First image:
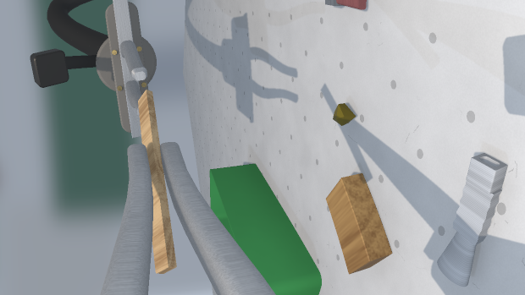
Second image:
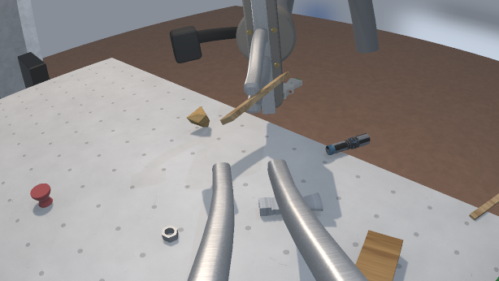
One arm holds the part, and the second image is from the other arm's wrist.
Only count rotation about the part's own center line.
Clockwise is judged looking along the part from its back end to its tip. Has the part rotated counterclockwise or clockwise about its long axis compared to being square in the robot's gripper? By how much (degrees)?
clockwise, 26°
